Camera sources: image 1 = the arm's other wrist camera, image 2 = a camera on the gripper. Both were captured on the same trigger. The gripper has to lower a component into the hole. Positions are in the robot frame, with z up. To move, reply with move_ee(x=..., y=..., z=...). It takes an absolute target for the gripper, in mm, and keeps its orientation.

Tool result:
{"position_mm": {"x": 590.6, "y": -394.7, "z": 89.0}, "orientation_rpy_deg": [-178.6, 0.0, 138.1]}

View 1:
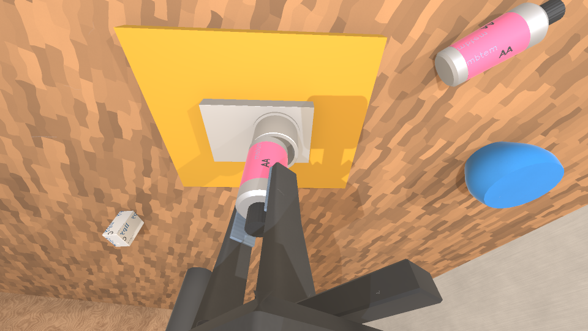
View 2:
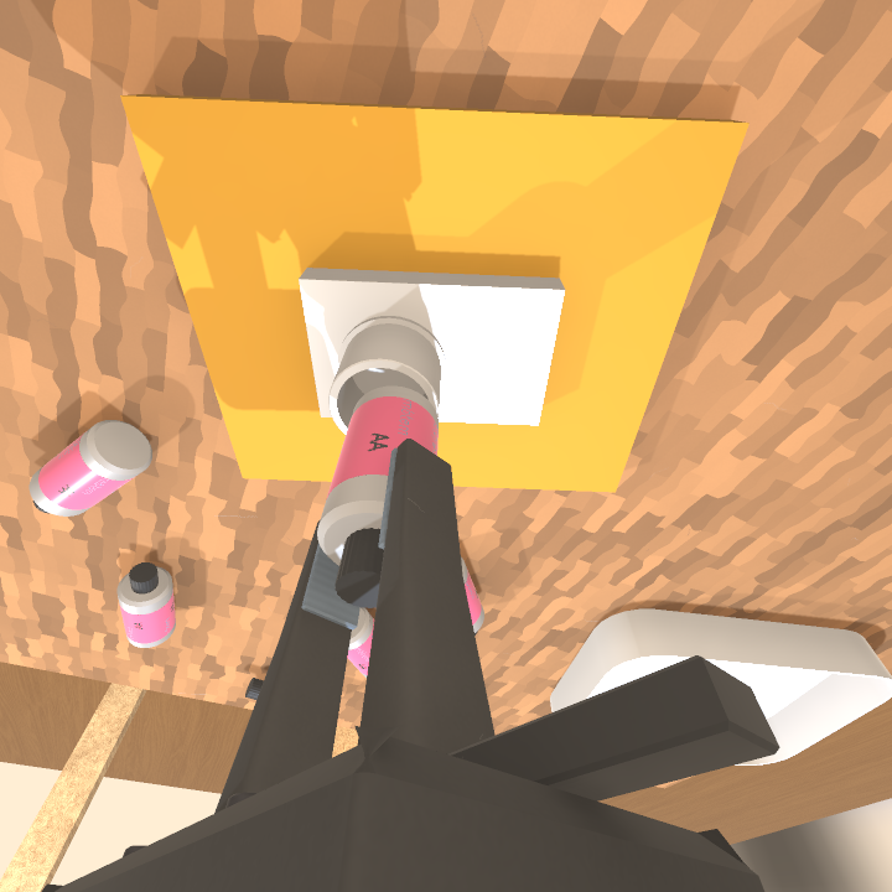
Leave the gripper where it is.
move_ee(x=590.6, y=-394.7, z=89.0)
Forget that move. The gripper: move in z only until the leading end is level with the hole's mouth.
move_ee(x=590.6, y=-394.7, z=87.7)
